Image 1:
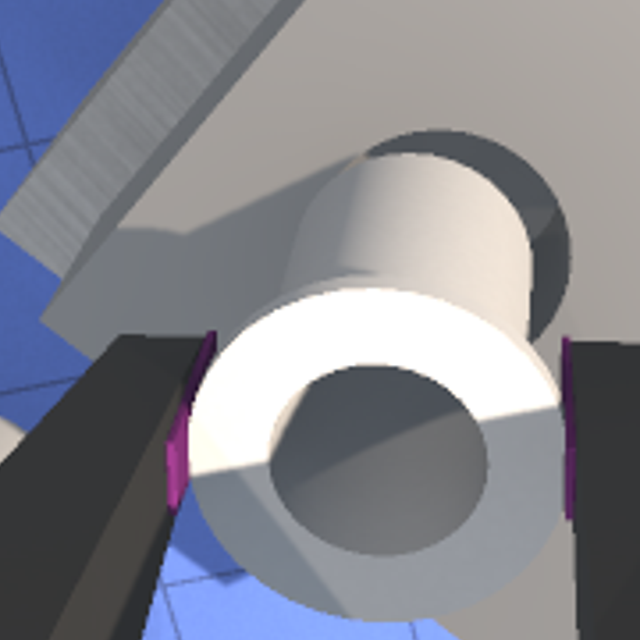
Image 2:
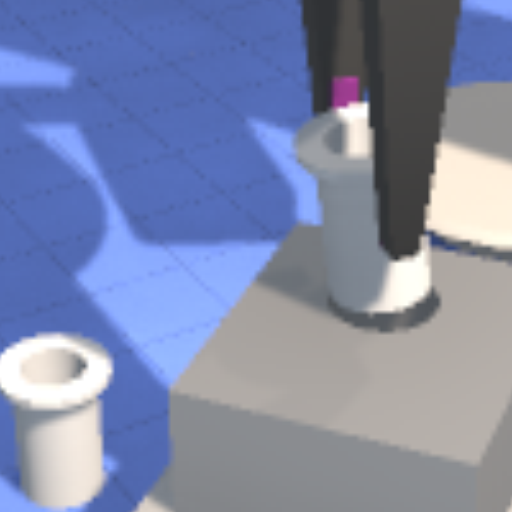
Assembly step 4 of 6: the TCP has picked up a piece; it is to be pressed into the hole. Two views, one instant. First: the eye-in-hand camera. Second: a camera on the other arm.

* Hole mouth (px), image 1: [440, 256]
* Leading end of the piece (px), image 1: [412, 264]
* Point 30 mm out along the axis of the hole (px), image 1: [424, 405]
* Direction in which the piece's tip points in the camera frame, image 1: [0.04, -0.46, 0.89]
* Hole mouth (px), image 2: [383, 300]
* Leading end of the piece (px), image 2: [379, 284]
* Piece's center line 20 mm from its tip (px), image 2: [369, 188]
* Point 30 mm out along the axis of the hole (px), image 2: [386, 152]
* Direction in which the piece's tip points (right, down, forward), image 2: [0.13, 0.87, 0.47]
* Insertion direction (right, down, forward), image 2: [0.03, 0.88, 0.48]
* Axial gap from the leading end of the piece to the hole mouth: 2 mm
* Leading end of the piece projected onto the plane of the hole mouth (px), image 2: [379, 294]
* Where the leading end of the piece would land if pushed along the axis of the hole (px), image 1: [413, 256]
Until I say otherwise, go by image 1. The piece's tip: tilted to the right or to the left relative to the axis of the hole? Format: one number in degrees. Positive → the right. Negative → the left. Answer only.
1
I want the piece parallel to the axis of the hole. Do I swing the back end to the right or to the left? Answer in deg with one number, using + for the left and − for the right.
-1
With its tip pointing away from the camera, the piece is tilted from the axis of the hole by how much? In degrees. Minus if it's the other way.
-6
